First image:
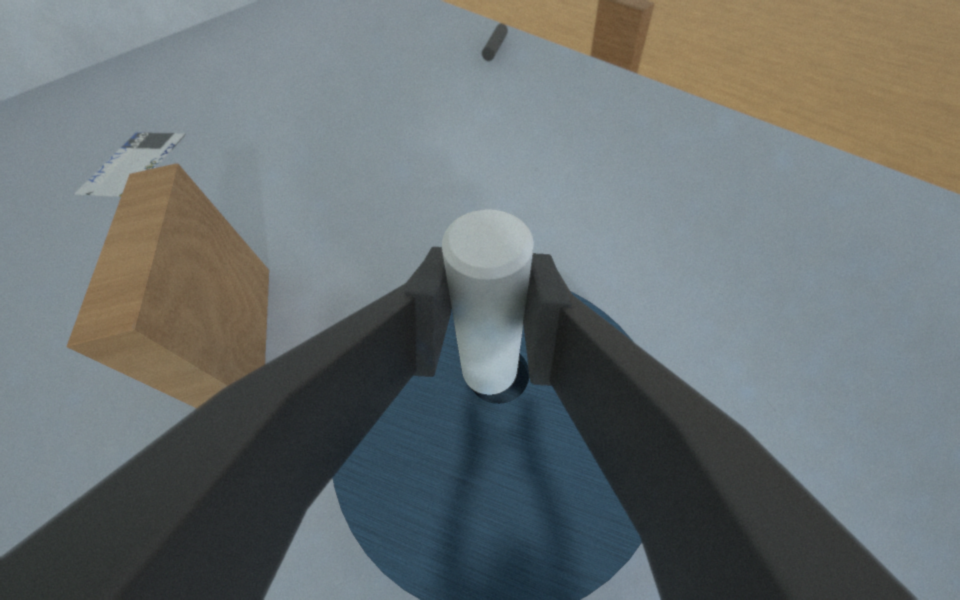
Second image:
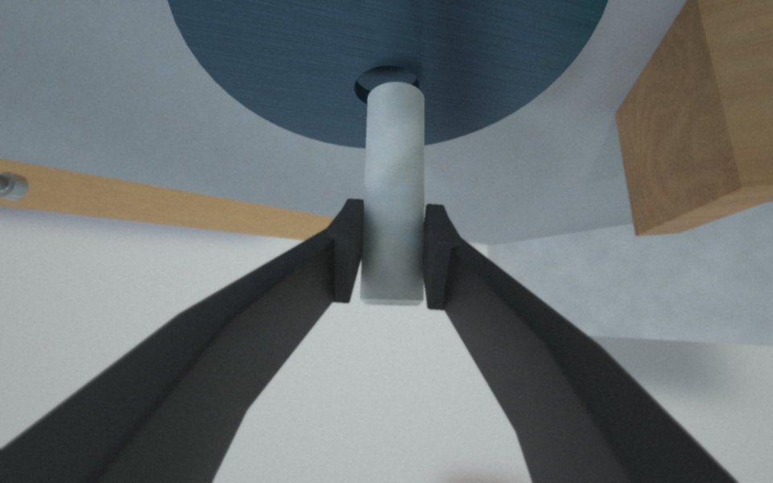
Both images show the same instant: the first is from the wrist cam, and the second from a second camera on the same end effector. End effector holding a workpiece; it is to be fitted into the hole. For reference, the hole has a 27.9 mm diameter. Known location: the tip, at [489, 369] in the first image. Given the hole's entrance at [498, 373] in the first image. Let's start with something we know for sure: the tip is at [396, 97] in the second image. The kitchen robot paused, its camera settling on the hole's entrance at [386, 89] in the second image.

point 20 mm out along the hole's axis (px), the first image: [496, 354]
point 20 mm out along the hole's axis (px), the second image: [388, 132]
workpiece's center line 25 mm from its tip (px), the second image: [394, 151]
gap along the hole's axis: 3.9 mm
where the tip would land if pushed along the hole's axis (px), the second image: [395, 88]
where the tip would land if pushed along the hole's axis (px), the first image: [489, 373]

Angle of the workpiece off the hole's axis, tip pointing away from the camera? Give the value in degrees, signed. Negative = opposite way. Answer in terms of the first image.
0.6

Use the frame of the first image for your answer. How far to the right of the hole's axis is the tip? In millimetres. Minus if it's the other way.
-3.8

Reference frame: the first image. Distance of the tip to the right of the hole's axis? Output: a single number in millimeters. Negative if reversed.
-3.8

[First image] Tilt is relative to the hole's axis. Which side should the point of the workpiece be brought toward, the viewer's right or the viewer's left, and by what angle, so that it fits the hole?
The viewer's right, 2.8°

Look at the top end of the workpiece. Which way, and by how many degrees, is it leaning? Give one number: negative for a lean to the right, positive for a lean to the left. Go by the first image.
-2.8°

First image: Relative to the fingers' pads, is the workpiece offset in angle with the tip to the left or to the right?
right
